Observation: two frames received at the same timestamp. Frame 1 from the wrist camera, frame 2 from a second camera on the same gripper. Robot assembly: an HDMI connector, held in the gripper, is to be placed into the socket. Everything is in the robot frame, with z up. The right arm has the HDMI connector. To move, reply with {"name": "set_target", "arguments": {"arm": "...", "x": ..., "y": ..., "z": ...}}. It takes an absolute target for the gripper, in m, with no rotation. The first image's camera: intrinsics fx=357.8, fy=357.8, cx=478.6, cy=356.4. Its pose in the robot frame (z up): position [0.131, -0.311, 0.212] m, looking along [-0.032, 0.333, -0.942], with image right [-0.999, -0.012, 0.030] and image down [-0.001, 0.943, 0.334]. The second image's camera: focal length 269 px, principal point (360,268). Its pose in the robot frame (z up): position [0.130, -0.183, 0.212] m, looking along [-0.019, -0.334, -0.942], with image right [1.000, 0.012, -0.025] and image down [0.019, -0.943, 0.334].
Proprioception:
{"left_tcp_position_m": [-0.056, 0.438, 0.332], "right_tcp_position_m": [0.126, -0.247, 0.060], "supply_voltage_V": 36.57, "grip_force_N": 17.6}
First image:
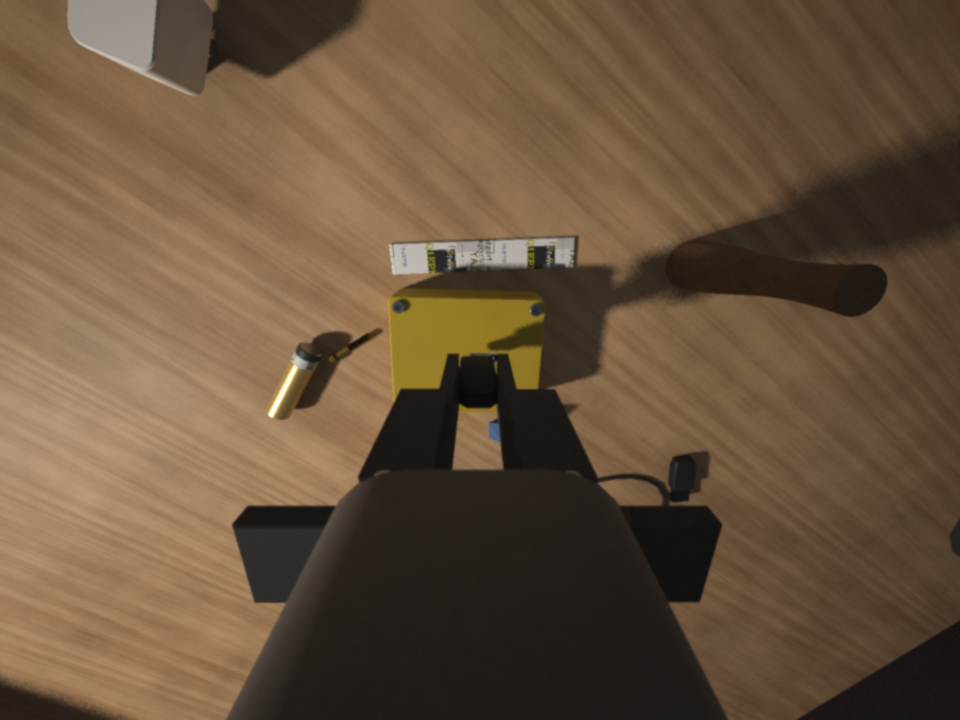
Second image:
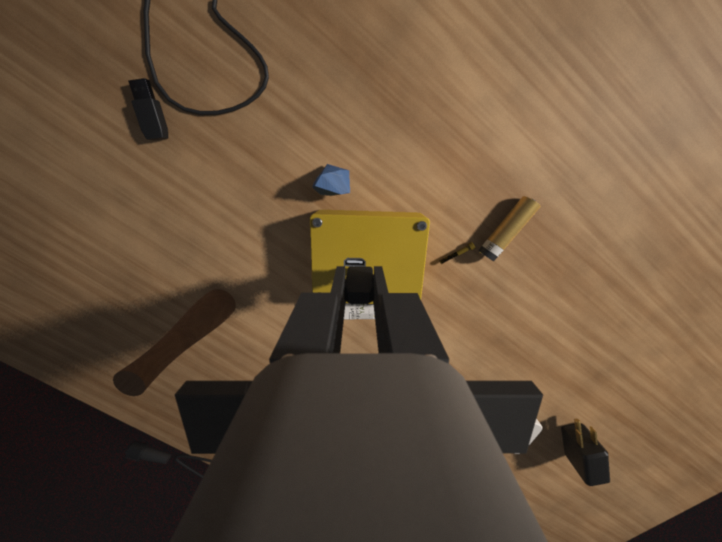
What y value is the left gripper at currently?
0.438 m
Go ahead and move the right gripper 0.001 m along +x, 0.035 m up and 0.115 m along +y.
{"name": "set_target", "arguments": {"arm": "right", "x": 0.127, "y": -0.132, "z": 0.095}}
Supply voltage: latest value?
36.57 V
